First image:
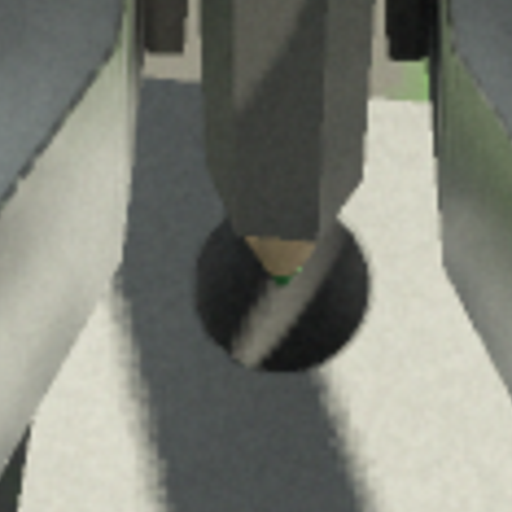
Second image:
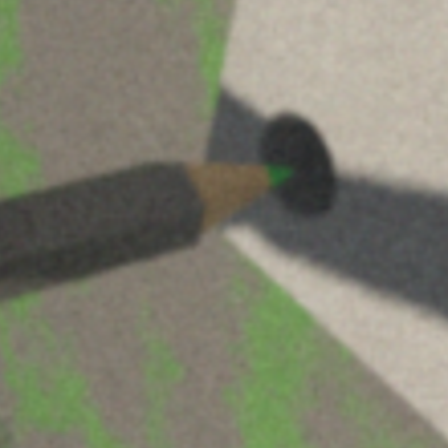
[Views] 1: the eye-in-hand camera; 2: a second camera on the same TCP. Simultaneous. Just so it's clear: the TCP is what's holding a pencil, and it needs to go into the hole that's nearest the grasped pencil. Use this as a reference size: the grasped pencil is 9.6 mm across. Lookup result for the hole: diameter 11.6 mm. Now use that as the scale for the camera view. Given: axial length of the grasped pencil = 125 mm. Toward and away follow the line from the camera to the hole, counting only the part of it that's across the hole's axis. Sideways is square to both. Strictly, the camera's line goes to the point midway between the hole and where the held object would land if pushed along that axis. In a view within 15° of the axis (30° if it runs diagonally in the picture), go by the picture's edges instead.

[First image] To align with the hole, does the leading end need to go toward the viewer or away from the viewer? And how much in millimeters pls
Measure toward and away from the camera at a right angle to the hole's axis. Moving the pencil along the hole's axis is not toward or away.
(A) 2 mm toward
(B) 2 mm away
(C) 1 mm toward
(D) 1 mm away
D
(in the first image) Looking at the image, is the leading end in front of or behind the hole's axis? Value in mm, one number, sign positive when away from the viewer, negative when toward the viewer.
-1
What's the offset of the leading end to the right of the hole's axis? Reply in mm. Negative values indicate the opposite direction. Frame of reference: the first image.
0
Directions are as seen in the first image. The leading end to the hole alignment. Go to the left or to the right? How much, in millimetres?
0 mm
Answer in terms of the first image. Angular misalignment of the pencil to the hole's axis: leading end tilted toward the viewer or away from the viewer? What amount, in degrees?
0°
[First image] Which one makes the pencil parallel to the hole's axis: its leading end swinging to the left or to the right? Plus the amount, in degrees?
0°
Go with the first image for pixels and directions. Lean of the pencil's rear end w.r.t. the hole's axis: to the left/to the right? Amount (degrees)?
0°
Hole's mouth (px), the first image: (281, 280)
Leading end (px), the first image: (282, 279)
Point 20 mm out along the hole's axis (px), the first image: (283, 140)
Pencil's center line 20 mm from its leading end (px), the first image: (284, 136)
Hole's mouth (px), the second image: (295, 165)
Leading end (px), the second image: (287, 171)
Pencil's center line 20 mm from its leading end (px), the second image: (141, 211)
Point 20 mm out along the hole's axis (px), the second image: (151, 204)
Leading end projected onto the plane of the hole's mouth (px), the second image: (299, 168)
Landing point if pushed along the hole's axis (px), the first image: (282, 290)
